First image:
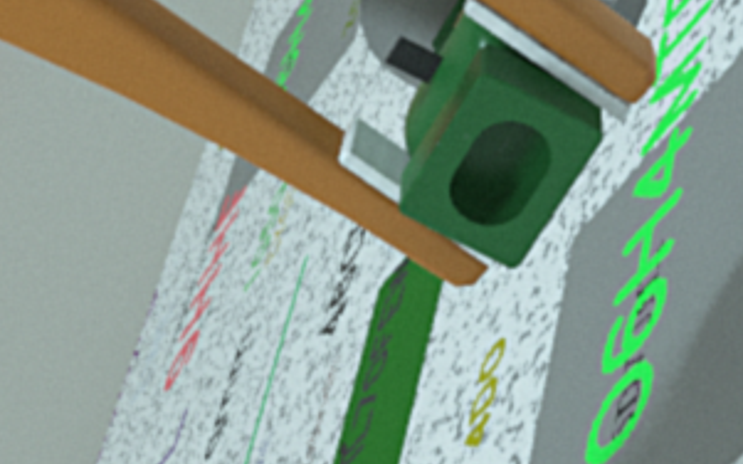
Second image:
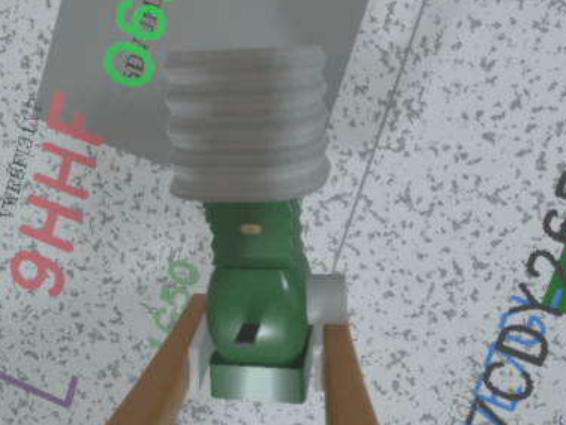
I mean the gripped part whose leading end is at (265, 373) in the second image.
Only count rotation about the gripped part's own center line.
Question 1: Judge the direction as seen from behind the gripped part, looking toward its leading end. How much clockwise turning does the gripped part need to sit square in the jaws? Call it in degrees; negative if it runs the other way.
-8

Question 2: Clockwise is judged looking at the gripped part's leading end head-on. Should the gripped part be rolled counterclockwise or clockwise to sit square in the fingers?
Clockwise

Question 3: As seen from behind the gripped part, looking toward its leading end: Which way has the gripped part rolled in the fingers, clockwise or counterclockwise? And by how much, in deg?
8° clockwise

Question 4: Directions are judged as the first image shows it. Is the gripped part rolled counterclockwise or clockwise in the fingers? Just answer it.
Counterclockwise
